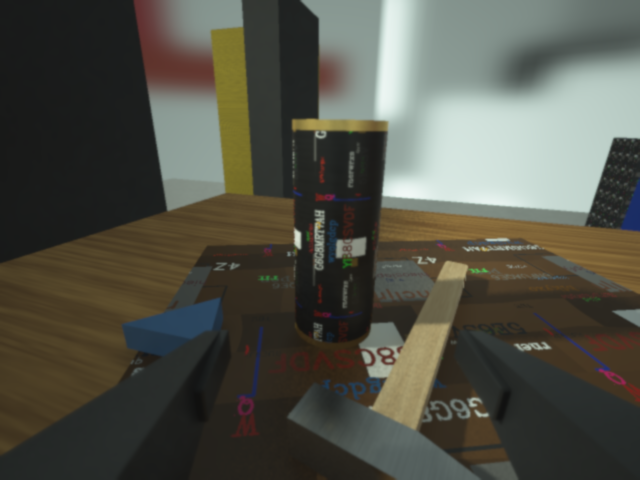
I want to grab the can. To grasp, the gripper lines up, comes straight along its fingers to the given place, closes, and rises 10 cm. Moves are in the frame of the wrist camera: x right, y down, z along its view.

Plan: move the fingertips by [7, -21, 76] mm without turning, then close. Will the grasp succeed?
No

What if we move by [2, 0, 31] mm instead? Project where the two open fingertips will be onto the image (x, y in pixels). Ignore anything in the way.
[256, 318] and [427, 318]

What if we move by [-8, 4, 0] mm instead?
[204, 355] and [429, 355]

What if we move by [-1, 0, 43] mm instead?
[255, 311] and [412, 311]

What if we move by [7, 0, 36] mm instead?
[271, 314] and [435, 315]

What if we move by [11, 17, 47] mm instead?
[284, 344] and [435, 344]

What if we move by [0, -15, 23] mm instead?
[247, 284] and [430, 285]

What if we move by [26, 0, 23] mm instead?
[315, 323] and [497, 323]
